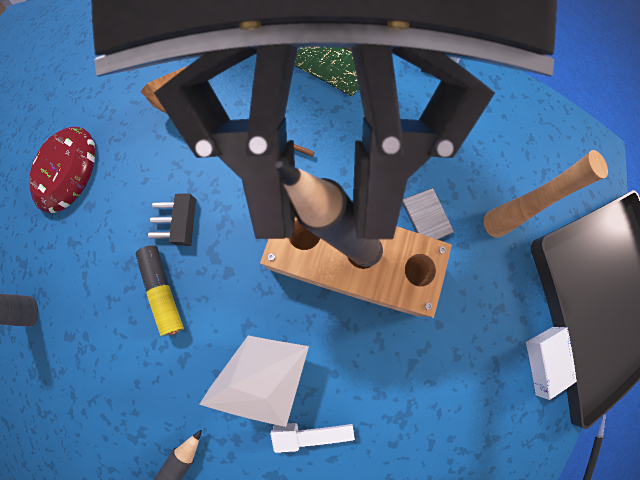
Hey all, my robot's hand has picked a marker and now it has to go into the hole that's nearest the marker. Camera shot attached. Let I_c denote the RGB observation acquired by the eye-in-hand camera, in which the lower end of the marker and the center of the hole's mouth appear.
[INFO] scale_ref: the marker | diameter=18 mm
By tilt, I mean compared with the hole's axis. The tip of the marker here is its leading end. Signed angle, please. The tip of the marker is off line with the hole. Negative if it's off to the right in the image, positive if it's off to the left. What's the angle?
-19°
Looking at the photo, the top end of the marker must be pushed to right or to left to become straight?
right
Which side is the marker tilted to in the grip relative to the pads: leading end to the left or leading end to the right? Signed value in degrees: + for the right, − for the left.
18
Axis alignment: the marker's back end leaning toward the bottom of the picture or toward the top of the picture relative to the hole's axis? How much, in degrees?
1° up
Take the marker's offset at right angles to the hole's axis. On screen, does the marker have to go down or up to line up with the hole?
Up
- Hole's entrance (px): (363, 252)
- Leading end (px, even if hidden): (367, 251)
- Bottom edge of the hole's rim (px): (363, 268)
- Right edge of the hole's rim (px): (379, 252)
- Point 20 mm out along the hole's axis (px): (367, 245)
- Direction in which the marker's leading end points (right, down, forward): [0.33, 0.22, 0.92]
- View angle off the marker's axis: 15°
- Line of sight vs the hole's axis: 12°
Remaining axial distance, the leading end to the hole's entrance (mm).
Hard to tell when looking along the axis: probably 8 to 28 mm. A side view would help.
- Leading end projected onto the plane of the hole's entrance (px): (364, 254)
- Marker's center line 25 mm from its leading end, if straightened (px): (374, 241)
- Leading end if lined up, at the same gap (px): (365, 248)
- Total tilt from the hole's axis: 19°
